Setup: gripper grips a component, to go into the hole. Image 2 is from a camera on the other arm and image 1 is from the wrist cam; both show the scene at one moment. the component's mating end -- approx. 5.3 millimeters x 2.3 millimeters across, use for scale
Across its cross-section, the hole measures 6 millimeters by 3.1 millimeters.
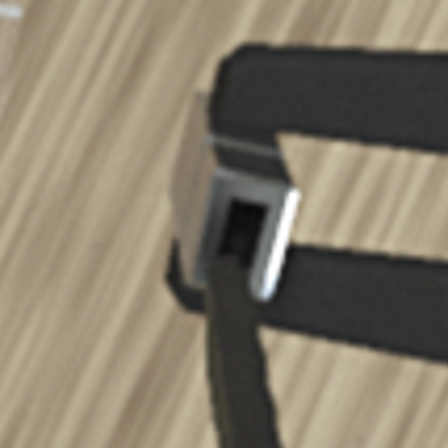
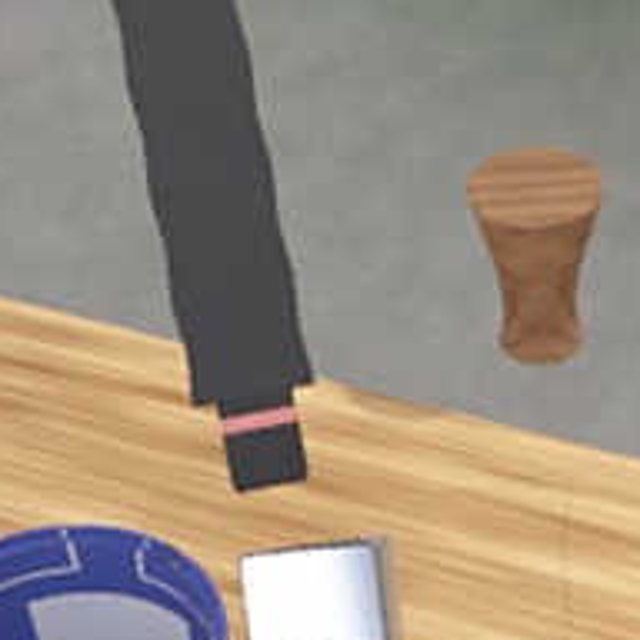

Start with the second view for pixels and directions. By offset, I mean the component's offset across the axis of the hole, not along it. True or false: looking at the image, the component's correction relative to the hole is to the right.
True

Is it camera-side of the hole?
No.

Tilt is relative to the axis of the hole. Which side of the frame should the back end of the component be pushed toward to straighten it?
Right
